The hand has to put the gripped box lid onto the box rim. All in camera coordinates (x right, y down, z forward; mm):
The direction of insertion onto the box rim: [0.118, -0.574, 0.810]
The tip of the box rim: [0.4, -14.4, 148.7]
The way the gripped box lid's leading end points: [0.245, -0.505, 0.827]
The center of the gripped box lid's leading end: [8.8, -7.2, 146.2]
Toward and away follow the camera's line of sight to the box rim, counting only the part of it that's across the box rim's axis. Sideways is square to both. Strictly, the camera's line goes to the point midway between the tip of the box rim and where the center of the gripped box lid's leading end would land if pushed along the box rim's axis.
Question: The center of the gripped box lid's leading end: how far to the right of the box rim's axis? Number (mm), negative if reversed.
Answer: 9.6
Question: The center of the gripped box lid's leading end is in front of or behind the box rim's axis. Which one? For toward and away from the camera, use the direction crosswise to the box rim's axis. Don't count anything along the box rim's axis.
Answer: behind
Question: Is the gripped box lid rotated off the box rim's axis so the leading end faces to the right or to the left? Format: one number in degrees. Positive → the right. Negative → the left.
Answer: 8
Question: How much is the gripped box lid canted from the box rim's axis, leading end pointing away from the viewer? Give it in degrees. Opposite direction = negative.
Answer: 3
